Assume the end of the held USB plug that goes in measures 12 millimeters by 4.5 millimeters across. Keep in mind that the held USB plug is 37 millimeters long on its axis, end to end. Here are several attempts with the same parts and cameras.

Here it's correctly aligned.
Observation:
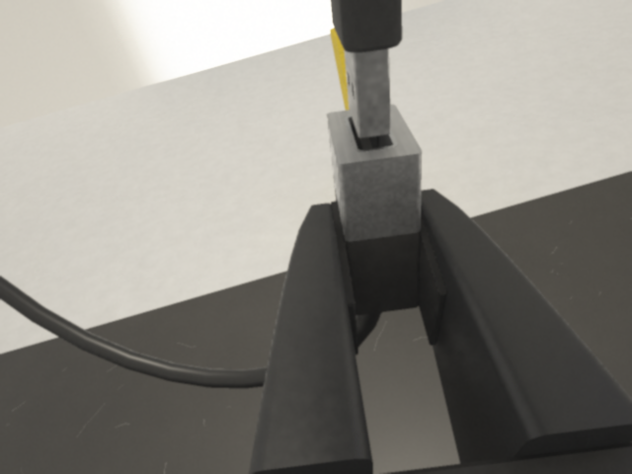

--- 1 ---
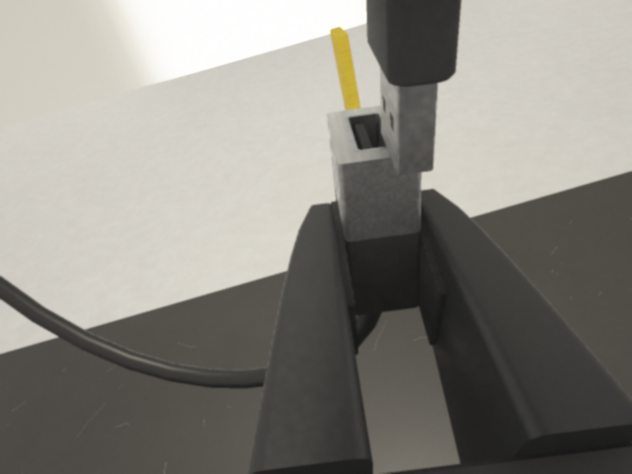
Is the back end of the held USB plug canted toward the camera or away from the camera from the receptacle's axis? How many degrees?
2° toward
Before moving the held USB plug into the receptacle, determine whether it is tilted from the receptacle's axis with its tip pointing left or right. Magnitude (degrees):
1° left
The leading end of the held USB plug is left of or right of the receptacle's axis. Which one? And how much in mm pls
5.0 mm right
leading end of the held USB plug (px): (405, 151)
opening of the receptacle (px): (369, 130)
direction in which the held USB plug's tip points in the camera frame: [0.11, 0.78, 0.62]
